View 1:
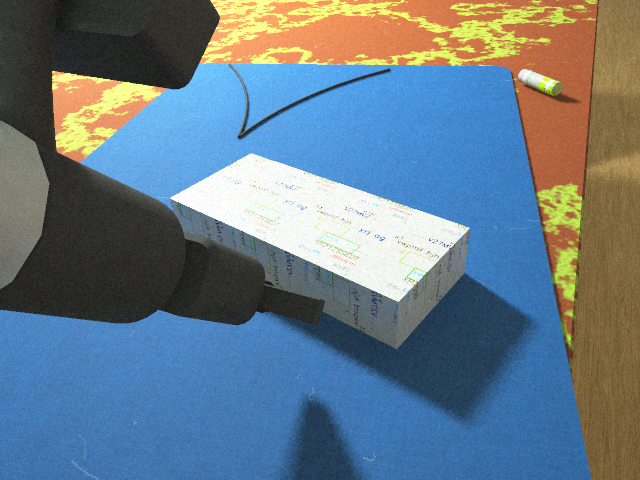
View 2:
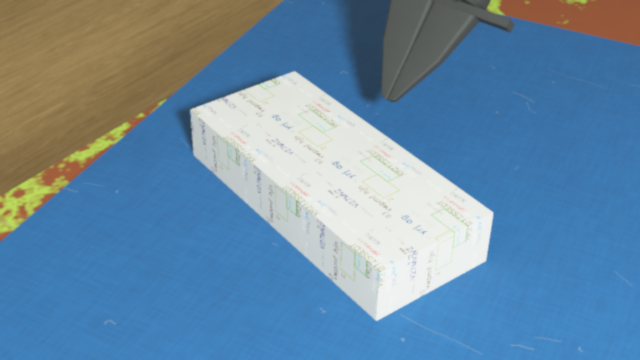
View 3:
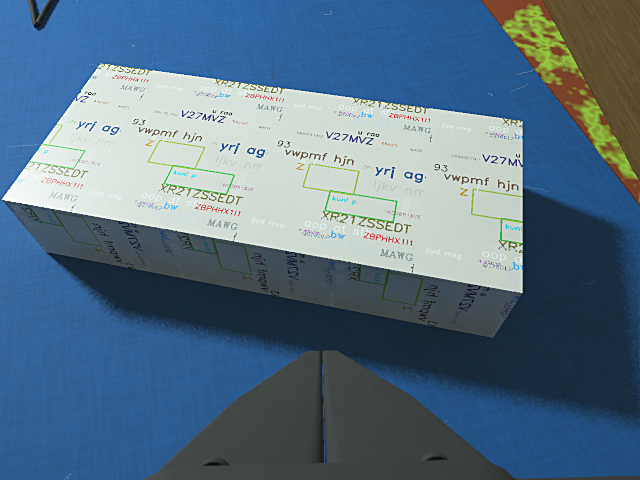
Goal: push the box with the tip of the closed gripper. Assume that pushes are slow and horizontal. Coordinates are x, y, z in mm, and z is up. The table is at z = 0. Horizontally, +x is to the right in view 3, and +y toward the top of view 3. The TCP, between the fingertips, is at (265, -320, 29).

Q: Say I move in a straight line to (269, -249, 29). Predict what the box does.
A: It slides, and turns counterclockwise by about 20° (seen from above).

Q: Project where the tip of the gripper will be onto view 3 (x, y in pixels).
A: (330, 174)

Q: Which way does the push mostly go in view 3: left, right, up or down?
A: up

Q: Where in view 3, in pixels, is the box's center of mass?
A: (278, 187)

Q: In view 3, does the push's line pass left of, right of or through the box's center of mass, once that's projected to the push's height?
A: Right of it

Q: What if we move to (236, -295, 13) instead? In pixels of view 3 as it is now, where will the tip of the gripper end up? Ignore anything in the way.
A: (240, 306)

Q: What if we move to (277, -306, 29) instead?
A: (358, 313)

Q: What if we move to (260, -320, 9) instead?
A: (307, 380)

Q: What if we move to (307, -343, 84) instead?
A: (547, 363)

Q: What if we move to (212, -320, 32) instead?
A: (140, 354)

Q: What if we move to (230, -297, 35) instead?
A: (210, 280)
